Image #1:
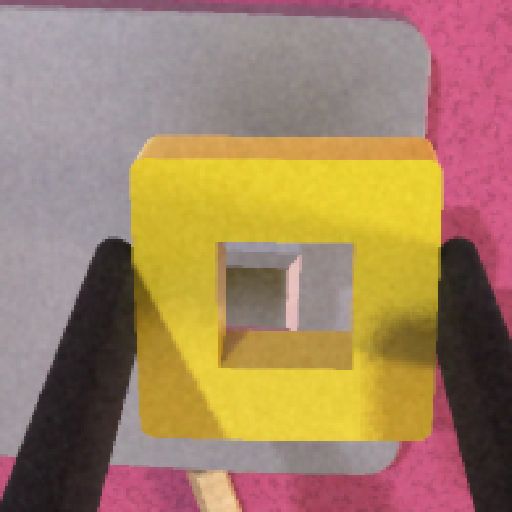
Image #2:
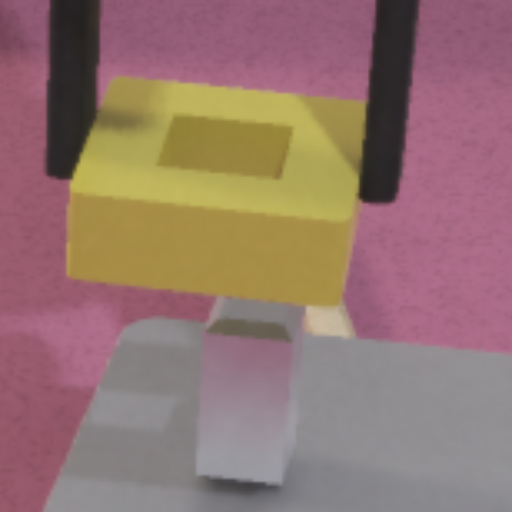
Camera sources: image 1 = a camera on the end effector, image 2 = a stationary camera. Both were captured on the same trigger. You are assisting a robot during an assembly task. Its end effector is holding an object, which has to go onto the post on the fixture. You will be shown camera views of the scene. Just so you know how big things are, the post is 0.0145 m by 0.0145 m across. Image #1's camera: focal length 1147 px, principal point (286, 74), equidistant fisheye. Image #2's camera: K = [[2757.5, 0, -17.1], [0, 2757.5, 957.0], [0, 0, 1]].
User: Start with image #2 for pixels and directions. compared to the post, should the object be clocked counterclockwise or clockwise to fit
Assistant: clockwise
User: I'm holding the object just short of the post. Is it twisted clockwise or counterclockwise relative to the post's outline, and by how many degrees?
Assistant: Counterclockwise, 2 degrees.
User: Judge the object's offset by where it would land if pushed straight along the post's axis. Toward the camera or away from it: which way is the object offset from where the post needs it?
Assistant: Toward
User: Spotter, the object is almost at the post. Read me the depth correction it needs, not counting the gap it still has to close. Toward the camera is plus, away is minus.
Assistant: -10.6 mm
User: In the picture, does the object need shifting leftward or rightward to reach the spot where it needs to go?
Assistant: It needs shifting rightward.
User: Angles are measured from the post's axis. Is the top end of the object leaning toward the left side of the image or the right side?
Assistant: Right side
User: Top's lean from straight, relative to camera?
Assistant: 2° toward the camera.
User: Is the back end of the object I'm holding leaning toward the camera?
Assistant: Yes.
